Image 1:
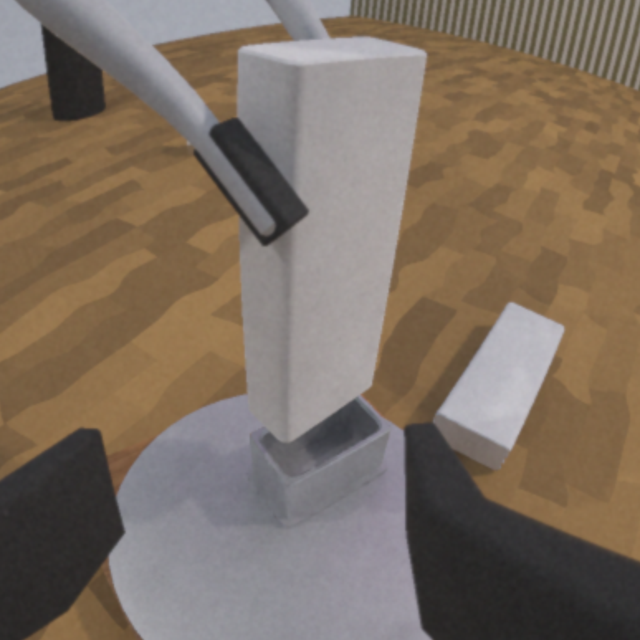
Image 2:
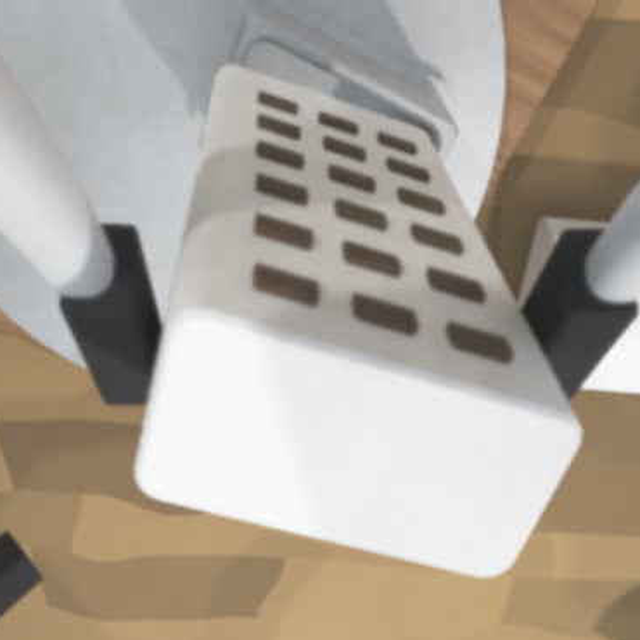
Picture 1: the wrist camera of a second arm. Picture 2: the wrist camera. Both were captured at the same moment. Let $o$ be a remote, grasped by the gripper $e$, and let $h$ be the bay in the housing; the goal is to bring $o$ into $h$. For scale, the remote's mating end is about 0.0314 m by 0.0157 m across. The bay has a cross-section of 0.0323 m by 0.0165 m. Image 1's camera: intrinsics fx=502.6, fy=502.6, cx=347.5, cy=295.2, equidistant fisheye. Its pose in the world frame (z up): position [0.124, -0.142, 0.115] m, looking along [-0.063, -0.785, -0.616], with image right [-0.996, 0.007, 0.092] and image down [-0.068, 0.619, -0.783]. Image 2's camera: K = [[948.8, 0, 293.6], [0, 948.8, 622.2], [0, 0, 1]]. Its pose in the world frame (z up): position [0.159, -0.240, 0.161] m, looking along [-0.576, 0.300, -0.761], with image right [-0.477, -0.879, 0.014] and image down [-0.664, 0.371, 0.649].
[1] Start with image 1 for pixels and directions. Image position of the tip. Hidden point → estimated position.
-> [311, 396]
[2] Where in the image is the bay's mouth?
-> [321, 431]
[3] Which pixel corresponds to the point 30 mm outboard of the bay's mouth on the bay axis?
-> [328, 359]
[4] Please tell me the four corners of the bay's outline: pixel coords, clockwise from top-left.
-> [258, 435], [348, 390], [382, 426], [289, 478]
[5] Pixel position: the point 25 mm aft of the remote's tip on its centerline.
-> [316, 324]
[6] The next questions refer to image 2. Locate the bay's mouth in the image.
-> [328, 140]
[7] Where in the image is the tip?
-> [312, 155]
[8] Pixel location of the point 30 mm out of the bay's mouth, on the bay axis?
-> [337, 198]
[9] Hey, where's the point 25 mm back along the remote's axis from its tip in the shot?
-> [320, 209]
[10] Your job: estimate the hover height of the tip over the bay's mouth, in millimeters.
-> 17
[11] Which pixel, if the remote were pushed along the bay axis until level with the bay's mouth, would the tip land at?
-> [309, 125]
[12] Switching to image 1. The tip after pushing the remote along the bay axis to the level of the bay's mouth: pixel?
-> [309, 435]
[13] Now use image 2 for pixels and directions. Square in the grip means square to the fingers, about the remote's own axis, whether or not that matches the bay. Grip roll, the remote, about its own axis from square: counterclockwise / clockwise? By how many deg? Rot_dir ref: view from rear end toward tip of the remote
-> 16° clockwise
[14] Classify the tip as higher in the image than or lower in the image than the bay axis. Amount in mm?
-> 2 mm higher
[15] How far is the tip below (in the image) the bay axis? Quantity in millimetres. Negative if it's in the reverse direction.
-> -2
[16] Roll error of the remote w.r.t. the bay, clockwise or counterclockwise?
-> counterclockwise
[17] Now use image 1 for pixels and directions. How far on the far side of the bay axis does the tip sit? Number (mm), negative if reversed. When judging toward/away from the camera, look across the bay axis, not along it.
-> -2
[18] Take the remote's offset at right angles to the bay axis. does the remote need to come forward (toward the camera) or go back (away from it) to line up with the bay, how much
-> back, 2 mm
